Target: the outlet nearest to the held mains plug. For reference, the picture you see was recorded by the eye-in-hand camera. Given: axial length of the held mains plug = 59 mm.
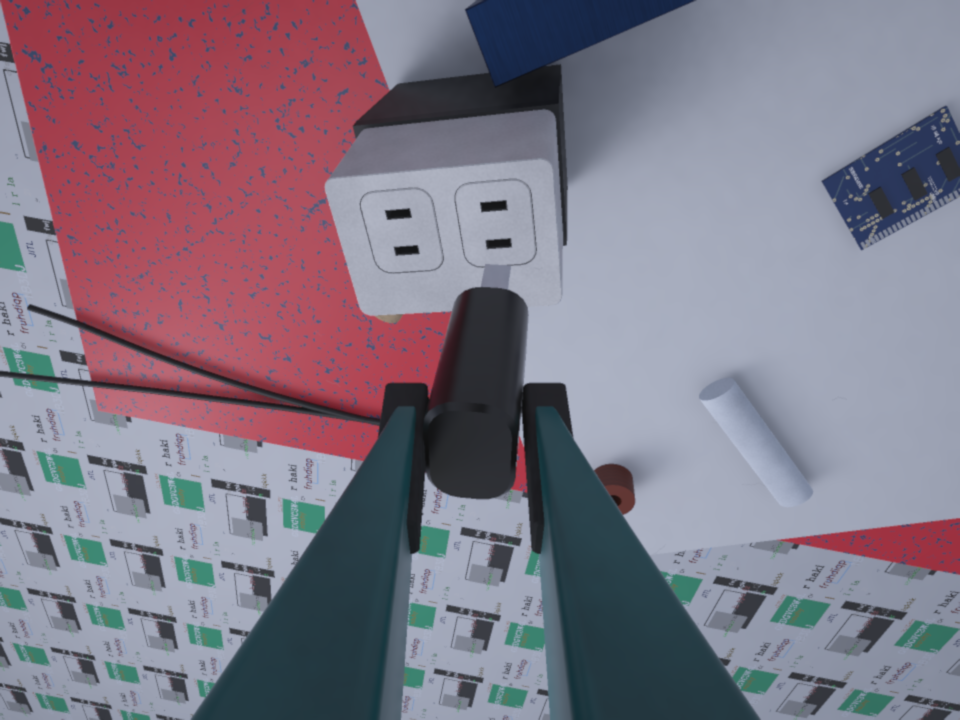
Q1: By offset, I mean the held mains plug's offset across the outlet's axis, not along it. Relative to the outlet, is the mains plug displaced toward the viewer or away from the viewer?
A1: Toward the viewer
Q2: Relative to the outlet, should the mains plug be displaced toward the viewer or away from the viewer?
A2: Away from the viewer
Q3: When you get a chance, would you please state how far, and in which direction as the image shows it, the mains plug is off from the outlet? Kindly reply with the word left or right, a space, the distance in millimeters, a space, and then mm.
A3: right 3 mm
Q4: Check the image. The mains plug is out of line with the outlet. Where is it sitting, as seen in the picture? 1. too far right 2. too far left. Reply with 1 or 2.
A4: 1
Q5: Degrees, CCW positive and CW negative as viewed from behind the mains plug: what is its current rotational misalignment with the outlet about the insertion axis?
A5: -8°
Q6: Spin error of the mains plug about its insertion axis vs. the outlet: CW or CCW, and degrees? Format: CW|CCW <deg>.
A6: CW 8
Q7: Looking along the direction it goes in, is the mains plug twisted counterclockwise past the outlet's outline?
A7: No.
